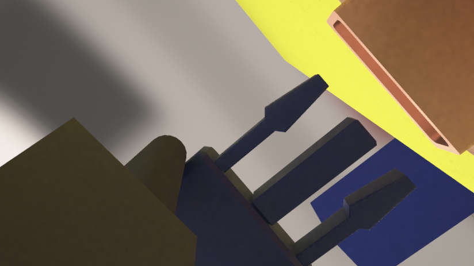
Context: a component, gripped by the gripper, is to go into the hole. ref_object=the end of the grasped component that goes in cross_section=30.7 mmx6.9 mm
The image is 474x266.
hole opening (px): [388, 83]
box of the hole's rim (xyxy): [332, 18, 451, 147]
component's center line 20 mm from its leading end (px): [282, 192]
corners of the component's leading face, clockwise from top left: [314, 74], [318, 73], [417, 188], [404, 179]
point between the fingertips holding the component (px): [214, 238]
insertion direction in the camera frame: [0.74, -0.64, -0.19]
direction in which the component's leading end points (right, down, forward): [0.74, -0.64, -0.19]
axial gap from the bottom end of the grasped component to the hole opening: 9.5 mm
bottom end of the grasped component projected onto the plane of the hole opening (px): [404, 96]
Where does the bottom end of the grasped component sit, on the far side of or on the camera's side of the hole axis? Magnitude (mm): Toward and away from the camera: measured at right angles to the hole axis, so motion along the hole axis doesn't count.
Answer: 2.5 mm to the camera's side
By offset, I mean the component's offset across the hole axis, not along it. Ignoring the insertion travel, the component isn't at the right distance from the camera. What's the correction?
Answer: Move it farther from the camera.
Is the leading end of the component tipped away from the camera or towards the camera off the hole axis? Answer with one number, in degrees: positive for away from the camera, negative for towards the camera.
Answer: 0
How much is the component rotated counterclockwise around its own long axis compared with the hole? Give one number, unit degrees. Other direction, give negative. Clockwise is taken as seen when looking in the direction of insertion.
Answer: -2
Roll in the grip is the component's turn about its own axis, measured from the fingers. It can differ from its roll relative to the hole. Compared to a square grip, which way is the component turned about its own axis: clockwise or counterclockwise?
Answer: counterclockwise
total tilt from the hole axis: 0°
